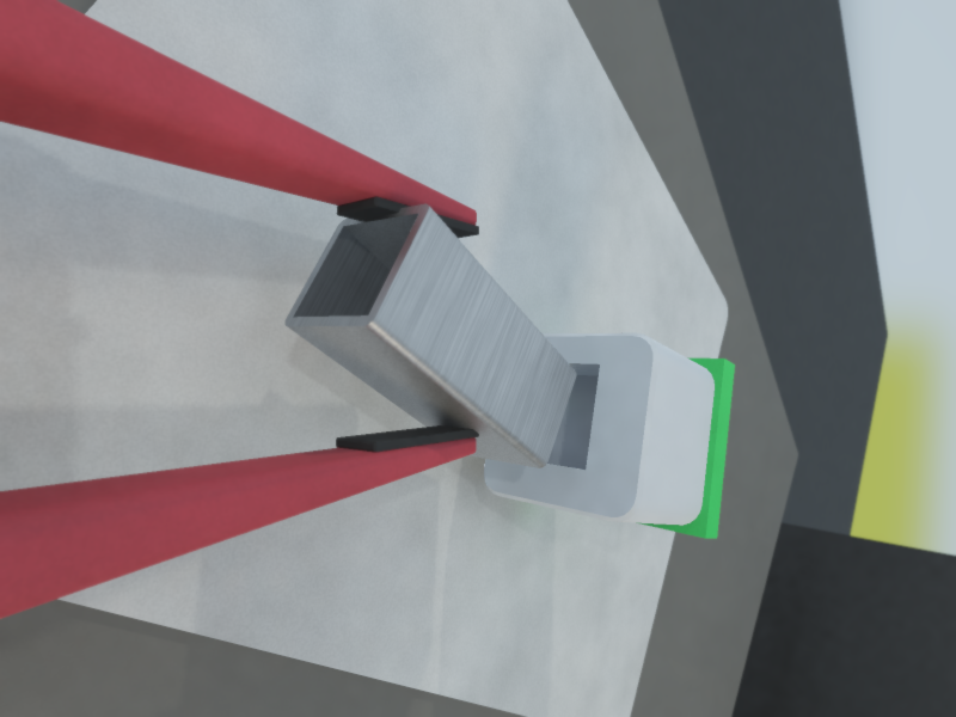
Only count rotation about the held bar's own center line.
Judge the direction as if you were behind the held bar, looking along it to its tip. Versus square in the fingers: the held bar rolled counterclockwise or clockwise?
clockwise
